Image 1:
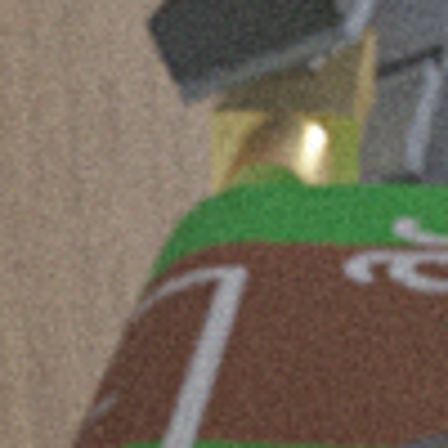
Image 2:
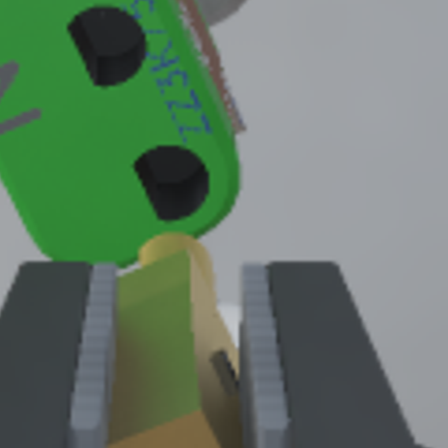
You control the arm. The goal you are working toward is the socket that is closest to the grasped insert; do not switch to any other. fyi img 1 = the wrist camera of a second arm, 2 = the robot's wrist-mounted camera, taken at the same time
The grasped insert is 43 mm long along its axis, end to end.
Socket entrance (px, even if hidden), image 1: x=275, y=284
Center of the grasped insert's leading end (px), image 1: x=268, y=207
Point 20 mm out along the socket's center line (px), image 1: x=301, y=189
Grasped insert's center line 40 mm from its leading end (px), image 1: x=311, y=72
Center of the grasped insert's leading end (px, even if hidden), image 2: x=173, y=267
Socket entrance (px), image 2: x=168, y=183
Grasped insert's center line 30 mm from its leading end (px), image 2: x=179, y=410
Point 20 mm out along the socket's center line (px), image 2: x=172, y=253
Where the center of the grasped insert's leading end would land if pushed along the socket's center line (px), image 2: x=170, y=204
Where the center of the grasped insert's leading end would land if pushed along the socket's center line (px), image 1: x=241, y=294
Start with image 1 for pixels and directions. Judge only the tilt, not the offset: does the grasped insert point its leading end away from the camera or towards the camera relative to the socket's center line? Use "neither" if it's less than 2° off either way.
neither
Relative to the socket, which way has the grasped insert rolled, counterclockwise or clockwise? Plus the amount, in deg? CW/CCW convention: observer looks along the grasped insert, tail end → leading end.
0°
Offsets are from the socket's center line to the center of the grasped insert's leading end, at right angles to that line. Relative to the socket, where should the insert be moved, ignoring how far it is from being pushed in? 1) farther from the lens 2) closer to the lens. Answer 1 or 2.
2
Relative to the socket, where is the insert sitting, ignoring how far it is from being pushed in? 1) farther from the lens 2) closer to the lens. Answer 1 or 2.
1
